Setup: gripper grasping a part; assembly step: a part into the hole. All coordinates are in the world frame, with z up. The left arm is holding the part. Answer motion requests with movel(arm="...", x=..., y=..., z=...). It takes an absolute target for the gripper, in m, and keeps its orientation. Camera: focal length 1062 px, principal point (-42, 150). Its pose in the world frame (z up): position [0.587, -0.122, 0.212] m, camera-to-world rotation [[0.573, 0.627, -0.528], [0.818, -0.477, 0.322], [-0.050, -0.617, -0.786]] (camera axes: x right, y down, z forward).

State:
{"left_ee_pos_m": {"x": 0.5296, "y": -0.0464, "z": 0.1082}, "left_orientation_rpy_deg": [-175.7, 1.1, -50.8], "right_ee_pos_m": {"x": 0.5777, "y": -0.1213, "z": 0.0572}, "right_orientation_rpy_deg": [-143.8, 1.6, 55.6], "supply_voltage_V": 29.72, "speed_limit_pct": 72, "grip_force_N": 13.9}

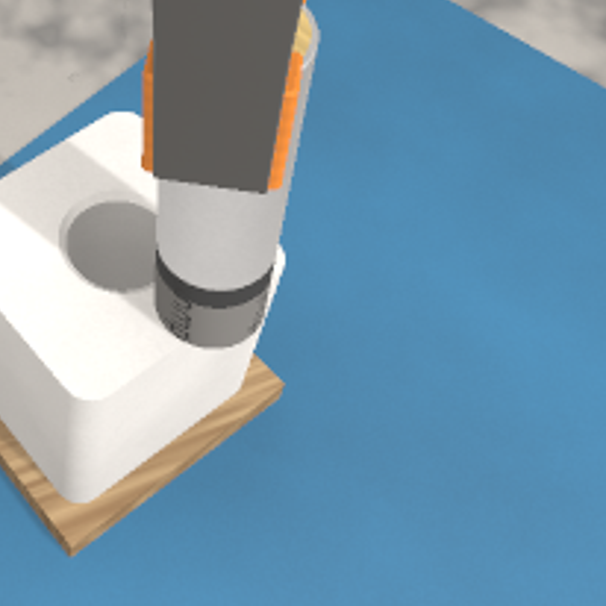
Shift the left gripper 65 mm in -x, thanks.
movel(arm="left", x=0.4646, y=-0.0464, z=0.1082)
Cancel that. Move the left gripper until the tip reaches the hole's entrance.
movel(arm="left", x=0.5110, y=-0.0500, z=0.1074)
